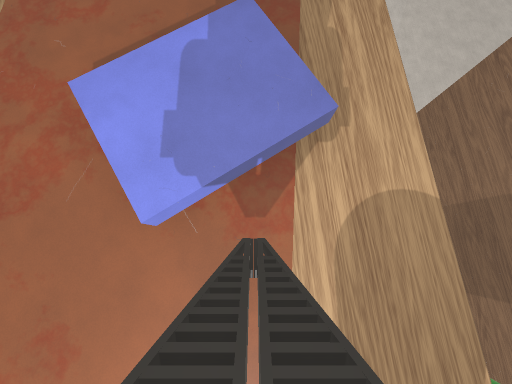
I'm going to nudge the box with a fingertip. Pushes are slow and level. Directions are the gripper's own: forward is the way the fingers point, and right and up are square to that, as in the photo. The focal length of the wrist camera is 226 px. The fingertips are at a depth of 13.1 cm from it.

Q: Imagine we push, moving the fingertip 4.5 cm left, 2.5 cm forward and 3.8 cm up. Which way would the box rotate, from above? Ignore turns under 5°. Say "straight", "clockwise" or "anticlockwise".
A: clockwise

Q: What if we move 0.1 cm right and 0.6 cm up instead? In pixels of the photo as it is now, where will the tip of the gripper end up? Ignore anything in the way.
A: (255, 233)

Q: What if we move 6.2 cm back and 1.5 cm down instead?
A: (252, 379)

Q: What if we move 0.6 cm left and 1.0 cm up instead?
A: (242, 226)

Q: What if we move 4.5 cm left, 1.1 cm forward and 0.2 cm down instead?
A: (181, 234)
